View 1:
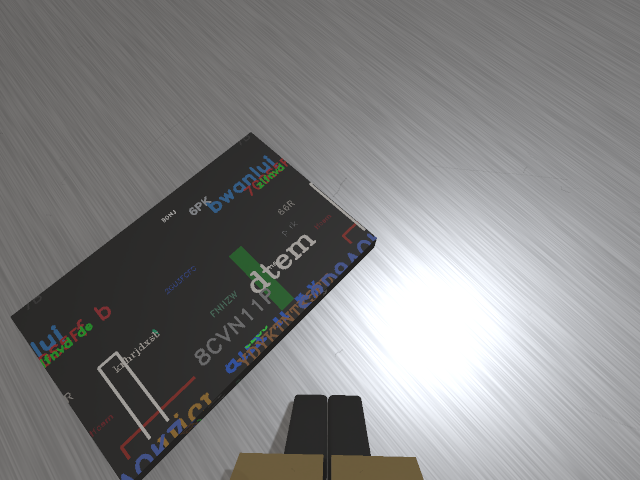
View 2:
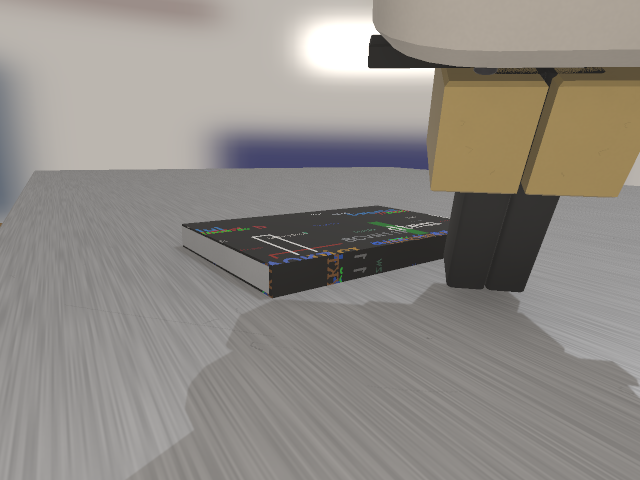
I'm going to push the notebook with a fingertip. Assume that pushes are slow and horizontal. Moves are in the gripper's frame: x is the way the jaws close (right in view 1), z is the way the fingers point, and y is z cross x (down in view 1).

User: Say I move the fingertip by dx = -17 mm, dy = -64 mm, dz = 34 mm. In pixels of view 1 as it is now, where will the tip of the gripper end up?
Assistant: (294, 249)

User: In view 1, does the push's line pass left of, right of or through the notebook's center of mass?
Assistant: Right of it

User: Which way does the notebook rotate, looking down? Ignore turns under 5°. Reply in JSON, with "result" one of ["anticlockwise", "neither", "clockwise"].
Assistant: {"result": "anticlockwise"}

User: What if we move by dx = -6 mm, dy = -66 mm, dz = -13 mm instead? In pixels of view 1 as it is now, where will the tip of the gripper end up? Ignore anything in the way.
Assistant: (311, 256)
